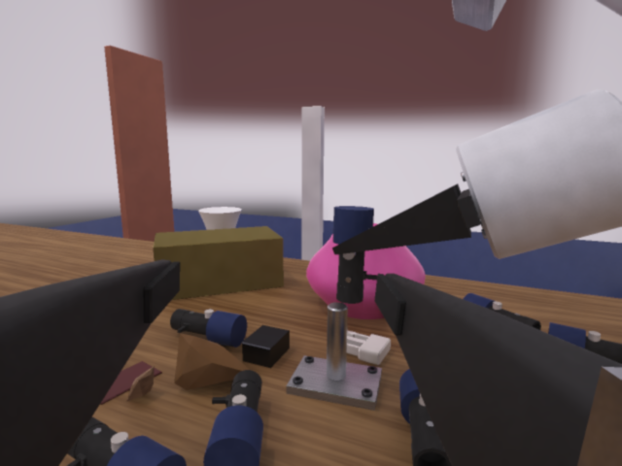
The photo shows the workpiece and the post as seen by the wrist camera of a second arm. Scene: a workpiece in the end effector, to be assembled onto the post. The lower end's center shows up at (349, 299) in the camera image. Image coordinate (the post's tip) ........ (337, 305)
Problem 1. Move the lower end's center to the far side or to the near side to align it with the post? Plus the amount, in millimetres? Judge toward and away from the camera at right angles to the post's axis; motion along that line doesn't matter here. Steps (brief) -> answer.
Lower end at (349, 299), post at (337, 305)
Gap along the axis ≈ 1.0 mm
Pushed straight on, it lands at (349, 300)
Its miss has a component of 5.6 px to the far side
Scale that way ≈ 0.63 px/mm
Offset = 5.6 / 0.63 = 8.9 mm
Answer: Near side, 8.9 mm

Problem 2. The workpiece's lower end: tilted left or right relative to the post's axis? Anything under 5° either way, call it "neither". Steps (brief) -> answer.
Lower end at (349, 299)
50 mm back along its center line: (353, 219)
If it were straight, that would be at (351, 220)
The difference has a component of 1.5 px right
At about 1.69 px/mm, that's 1.5 / 1.69 = 0.9 mm
Its top leans asin(0.9 / 50) = 1° that way, so its lower end points left
Answer: neither

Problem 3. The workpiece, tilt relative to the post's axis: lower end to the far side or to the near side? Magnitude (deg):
Near side, 2°

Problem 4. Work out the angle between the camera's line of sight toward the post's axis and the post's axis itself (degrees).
67°
